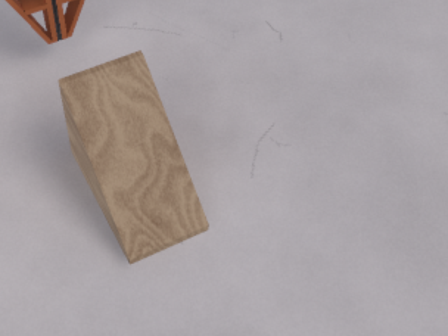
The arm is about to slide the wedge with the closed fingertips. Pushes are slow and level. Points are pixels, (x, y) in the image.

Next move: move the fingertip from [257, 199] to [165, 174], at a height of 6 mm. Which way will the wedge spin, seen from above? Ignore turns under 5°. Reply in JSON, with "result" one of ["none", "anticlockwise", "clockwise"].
{"result": "clockwise"}
